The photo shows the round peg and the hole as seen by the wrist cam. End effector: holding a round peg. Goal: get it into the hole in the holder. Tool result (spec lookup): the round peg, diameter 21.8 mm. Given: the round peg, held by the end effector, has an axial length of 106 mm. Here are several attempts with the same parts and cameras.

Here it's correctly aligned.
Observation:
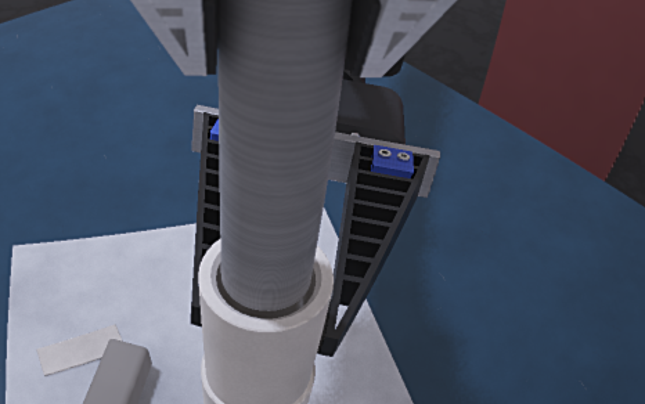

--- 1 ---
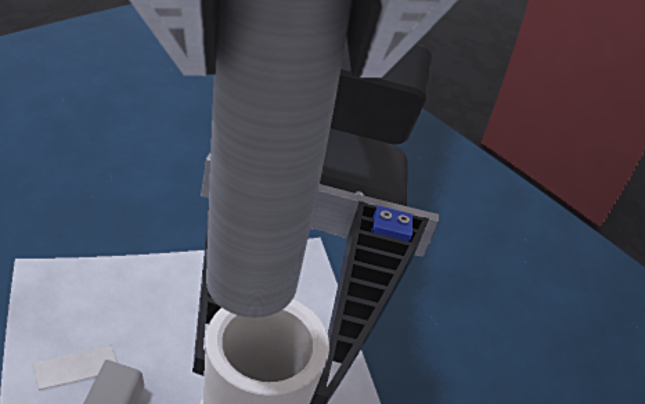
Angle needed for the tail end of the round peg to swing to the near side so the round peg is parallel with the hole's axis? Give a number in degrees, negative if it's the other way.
+1
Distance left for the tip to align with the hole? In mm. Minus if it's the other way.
-6.6

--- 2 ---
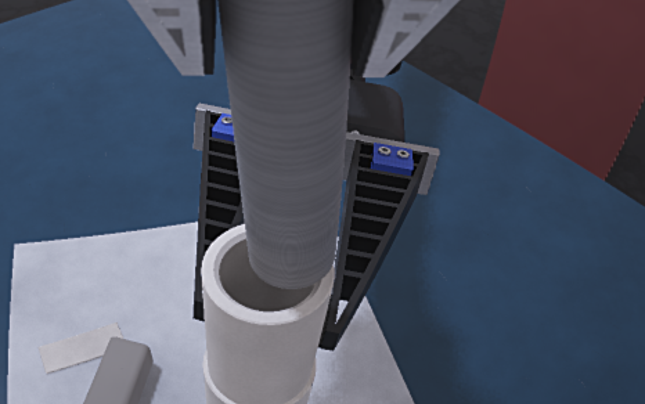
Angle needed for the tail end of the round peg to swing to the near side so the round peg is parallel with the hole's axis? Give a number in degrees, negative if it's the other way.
-6
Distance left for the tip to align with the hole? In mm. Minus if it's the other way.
+5.4

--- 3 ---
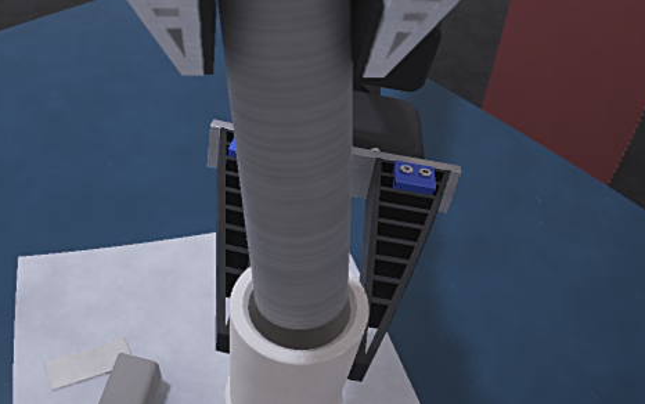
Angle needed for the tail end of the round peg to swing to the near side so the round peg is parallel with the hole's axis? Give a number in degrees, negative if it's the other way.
+4

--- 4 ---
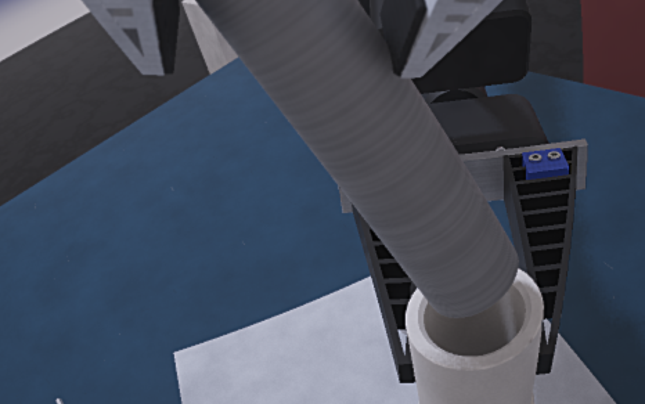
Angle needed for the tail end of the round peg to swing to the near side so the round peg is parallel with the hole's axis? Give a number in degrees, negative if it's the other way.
+2
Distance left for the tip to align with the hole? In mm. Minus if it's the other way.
0.0
